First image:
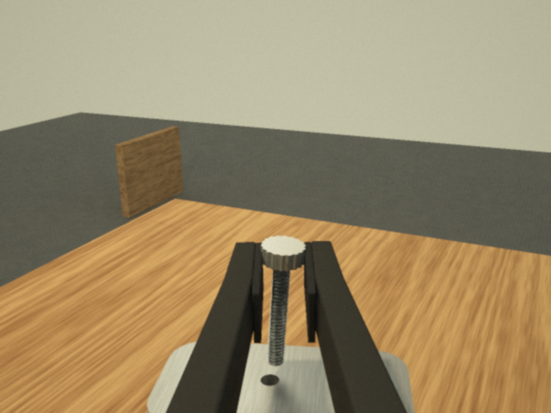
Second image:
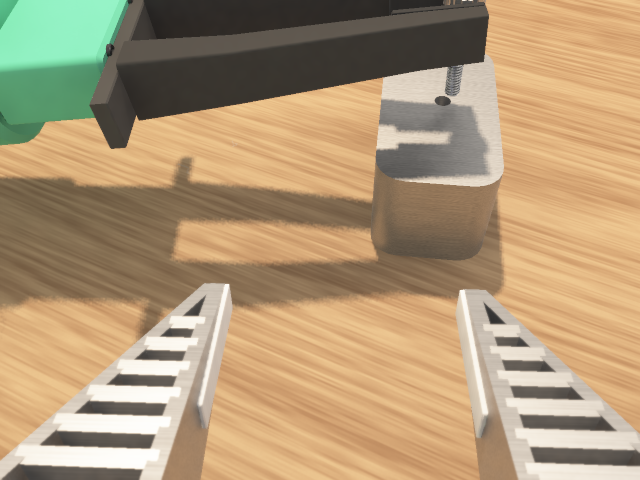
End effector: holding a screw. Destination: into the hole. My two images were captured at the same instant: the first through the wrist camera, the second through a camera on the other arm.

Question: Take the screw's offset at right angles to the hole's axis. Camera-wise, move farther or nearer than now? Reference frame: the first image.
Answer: Nearer
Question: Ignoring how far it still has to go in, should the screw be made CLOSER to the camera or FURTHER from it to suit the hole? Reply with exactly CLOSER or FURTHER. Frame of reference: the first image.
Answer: CLOSER
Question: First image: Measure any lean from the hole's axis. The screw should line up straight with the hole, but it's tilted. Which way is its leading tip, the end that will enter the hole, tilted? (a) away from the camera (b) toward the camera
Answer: a
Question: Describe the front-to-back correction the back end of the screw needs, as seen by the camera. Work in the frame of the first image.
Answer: Leaning away from the camera
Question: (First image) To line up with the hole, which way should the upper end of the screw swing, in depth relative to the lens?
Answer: Away from the lens
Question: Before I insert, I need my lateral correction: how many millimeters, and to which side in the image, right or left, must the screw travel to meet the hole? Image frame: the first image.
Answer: 2 mm, left
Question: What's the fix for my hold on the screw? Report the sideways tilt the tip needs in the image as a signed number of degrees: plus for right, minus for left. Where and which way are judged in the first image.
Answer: 4°
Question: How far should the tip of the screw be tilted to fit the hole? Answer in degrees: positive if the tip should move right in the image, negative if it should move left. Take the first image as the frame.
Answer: +4°
